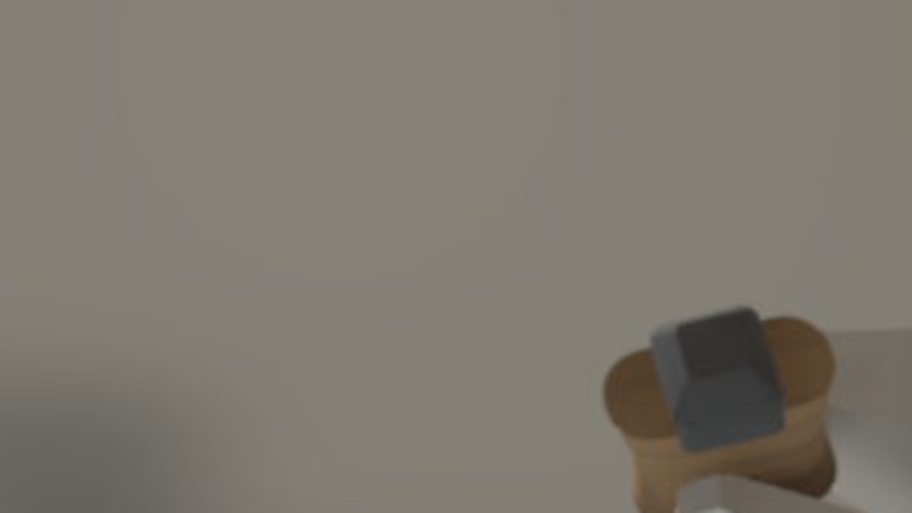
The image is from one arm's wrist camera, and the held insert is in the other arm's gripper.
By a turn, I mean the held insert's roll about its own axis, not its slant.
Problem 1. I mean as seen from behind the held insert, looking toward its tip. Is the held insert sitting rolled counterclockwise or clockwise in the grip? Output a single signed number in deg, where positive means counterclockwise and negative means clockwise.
-13

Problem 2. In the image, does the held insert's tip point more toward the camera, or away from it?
Toward

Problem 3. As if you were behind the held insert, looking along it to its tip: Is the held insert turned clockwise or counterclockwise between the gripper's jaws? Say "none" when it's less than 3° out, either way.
Clockwise

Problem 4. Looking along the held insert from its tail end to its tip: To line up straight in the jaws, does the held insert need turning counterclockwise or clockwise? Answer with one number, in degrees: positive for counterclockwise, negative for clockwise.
13
